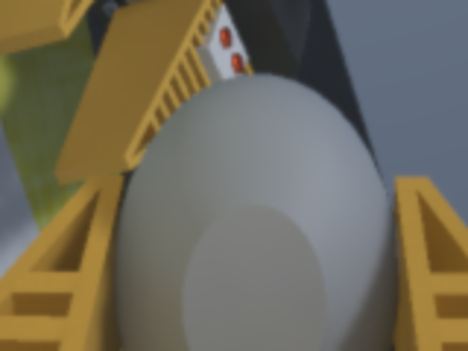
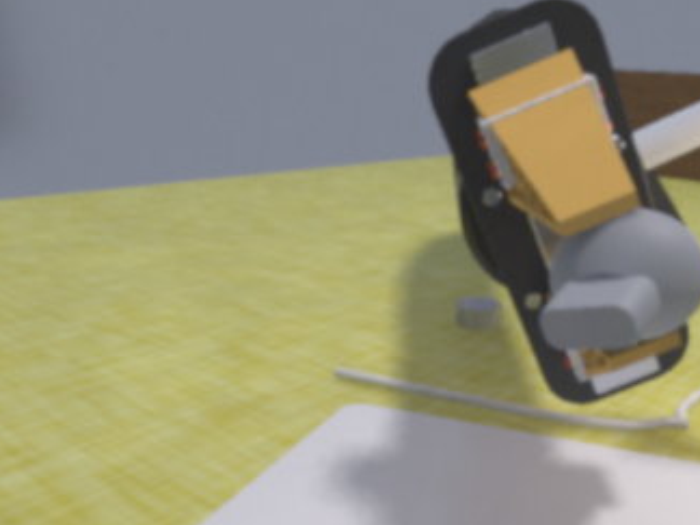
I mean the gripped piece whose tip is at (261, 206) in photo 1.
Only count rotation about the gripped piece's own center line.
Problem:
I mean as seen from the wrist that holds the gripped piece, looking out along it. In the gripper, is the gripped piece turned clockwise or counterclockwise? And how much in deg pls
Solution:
4° counterclockwise

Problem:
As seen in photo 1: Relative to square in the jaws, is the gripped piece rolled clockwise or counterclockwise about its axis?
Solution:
Counterclockwise
